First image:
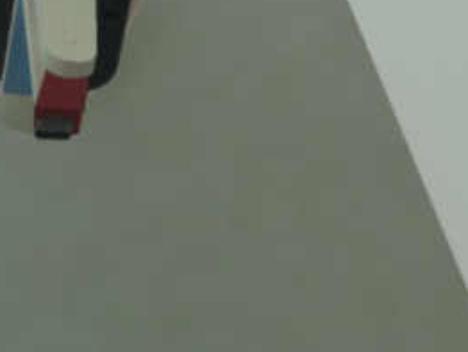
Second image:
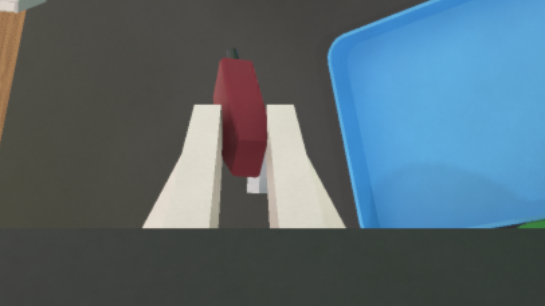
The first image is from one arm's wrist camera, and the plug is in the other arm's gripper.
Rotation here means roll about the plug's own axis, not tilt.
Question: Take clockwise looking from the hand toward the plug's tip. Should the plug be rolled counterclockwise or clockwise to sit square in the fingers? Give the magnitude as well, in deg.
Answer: Counterclockwise, 11.0°
